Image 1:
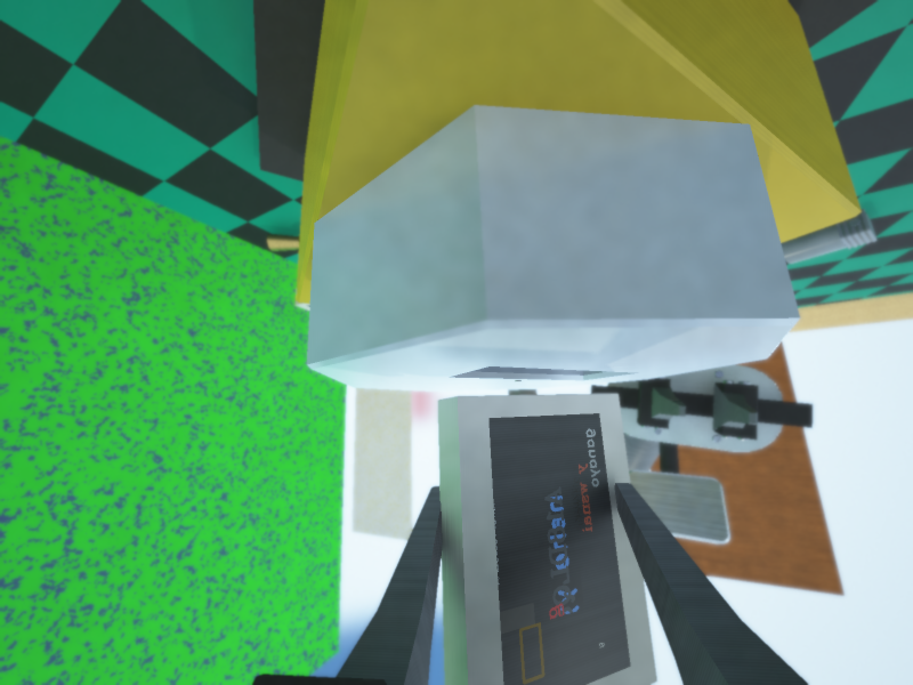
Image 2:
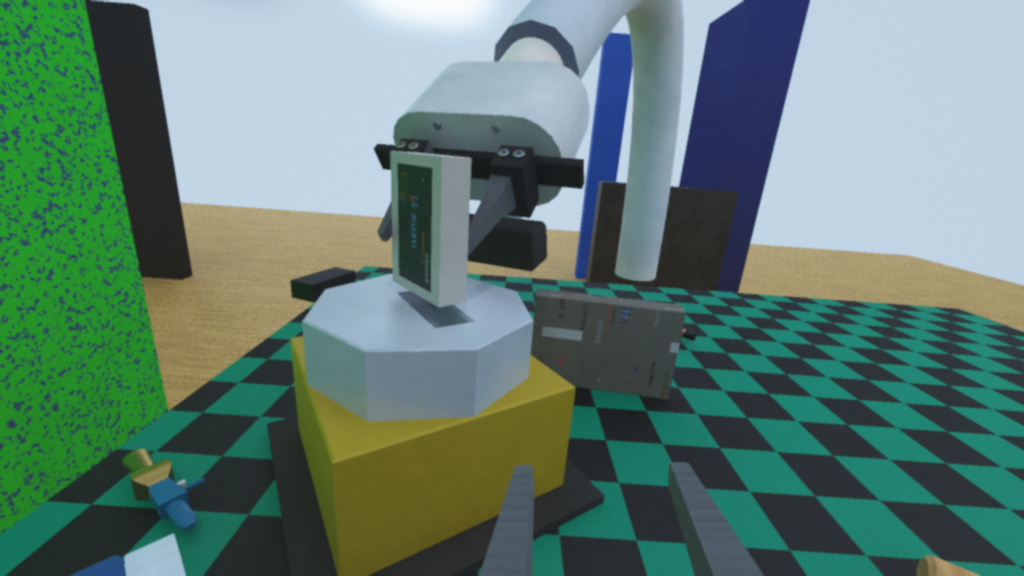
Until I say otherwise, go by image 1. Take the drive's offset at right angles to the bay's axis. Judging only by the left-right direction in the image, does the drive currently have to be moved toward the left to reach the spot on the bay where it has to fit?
No
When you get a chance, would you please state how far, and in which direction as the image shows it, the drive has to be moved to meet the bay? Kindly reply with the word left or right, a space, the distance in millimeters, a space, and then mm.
right 5.1 mm
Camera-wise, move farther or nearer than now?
Farther
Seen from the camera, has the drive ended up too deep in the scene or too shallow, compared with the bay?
Too shallow
